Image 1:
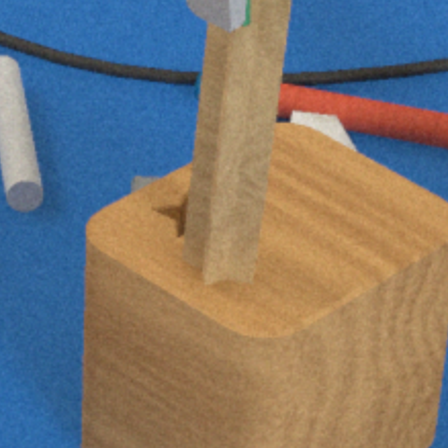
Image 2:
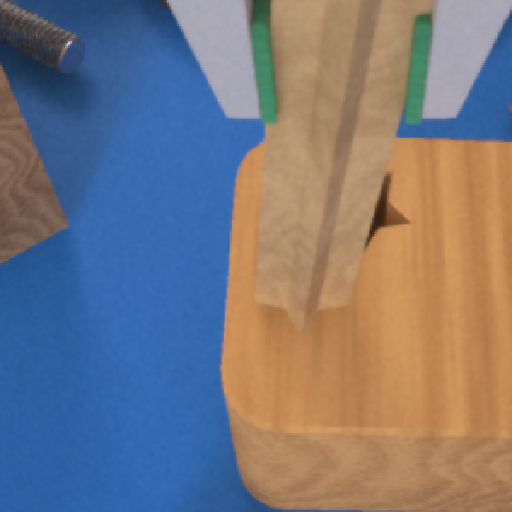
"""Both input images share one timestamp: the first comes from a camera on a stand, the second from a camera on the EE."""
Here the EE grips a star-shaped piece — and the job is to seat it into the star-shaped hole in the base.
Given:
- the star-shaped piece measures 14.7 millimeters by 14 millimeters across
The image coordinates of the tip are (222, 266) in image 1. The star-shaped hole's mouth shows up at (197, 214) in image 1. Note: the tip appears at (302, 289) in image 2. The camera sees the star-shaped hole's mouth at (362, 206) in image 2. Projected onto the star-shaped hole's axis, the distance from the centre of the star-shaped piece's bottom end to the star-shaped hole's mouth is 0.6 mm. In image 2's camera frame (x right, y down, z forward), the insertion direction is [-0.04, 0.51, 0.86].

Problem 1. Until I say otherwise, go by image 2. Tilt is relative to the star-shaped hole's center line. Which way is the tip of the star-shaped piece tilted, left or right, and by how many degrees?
Left, 3 degrees
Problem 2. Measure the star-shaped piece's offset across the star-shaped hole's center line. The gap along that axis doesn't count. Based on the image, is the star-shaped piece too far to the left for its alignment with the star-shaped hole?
Yes
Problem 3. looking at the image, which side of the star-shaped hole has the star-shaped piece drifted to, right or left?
left
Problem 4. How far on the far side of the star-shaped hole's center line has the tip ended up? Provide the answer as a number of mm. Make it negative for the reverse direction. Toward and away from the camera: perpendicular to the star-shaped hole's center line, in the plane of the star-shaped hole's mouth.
-16.3
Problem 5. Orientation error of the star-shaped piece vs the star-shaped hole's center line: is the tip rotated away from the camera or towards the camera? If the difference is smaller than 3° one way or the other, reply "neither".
neither
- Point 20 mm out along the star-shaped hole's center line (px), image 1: (202, 126)
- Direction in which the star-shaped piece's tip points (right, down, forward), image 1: [-0.13, 0.79, 0.60]
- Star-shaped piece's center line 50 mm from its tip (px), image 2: (329, 119)
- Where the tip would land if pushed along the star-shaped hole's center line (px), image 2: (302, 290)
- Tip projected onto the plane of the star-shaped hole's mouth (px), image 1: (222, 268)
